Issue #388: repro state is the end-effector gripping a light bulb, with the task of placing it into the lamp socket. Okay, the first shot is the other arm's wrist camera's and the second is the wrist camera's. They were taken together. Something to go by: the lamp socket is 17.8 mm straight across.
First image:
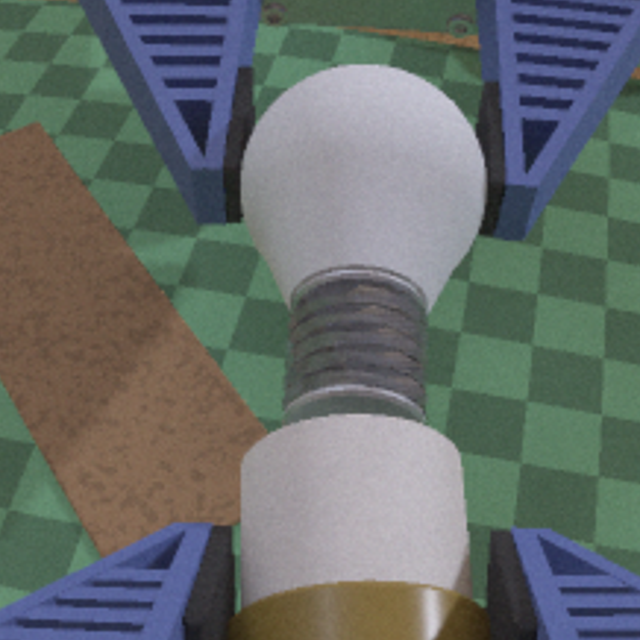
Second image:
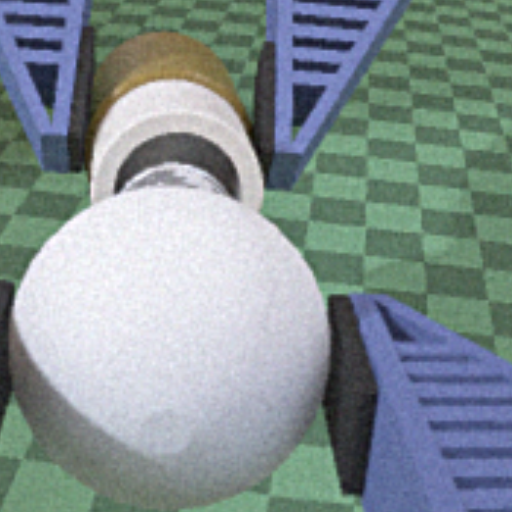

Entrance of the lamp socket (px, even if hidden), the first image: [350, 466]
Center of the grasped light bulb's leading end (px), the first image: [354, 430]
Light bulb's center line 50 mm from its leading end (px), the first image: [366, 117]
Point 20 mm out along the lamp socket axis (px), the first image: [345, 315]
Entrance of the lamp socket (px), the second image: [177, 194]
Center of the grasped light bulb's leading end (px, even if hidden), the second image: [174, 221]
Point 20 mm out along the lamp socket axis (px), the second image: [186, 248]
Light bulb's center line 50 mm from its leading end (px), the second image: [166, 415]
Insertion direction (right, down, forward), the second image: [-0.07, -0.35, 0.93]
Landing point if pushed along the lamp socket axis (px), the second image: [172, 207]
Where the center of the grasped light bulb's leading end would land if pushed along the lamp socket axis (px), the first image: [356, 474]
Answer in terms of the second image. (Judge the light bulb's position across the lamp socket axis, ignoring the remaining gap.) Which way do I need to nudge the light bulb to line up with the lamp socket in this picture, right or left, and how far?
Right, 1.0 mm
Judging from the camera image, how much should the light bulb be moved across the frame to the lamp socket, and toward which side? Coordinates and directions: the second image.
1.0 mm toward the right
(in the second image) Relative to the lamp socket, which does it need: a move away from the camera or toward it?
toward
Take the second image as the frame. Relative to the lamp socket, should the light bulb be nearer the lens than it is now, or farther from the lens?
Nearer
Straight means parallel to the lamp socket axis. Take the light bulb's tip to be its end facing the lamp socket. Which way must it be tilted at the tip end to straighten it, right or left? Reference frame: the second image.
left
